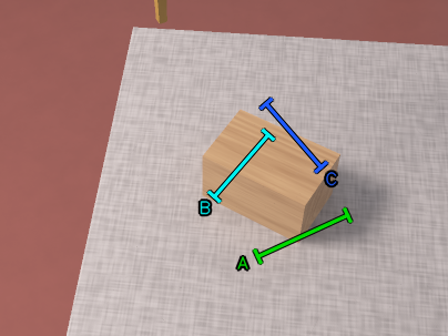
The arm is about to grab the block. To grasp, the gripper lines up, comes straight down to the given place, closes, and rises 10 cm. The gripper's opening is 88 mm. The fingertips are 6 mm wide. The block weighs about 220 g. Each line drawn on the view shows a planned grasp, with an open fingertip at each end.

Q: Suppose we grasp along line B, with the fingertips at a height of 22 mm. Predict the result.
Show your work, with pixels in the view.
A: Open fingertips: (214, 196) and (268, 134)
Way in: clear.
The fingers overlap it by 34 mm from their tips.
Width at the pads: 64 mm
Once gripped, the pads press on it head-on.
Weight: about 220 g
Center of mass: (269, 175), 29 mm horizontally from the middle of where it's gripped
The pads can hold that.
Answer: It's held firmly, and lifts cleanly.
